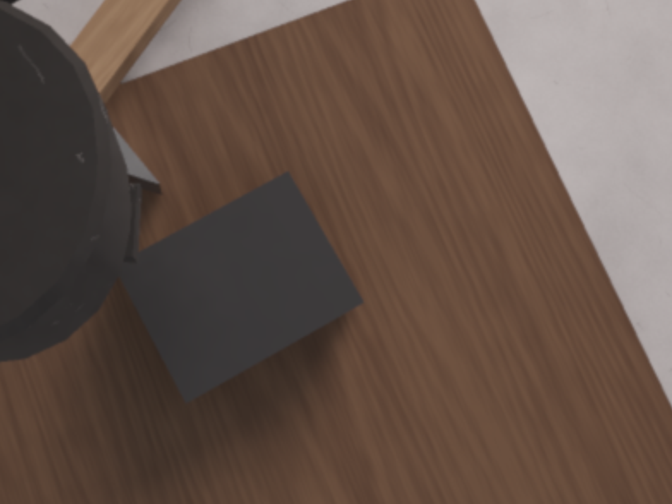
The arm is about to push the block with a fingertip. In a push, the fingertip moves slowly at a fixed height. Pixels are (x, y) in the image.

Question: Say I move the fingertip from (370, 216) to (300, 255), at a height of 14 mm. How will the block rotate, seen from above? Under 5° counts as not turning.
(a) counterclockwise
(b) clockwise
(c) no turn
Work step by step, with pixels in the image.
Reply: In the image, it goes mostly left.
The center of mass is at (237, 287).
The push's line passes through the center of mass.
Pushing left, through the center of mass, slides it with almost no turn.
Answer: c
